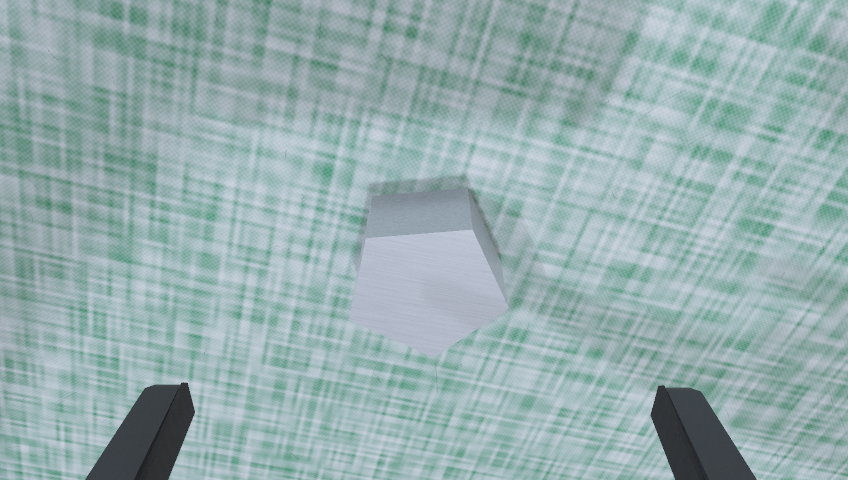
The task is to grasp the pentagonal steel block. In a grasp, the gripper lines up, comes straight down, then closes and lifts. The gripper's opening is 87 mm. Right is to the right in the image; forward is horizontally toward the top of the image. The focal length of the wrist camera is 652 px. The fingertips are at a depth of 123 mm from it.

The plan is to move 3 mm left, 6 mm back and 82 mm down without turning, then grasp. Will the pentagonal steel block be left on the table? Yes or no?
Yes
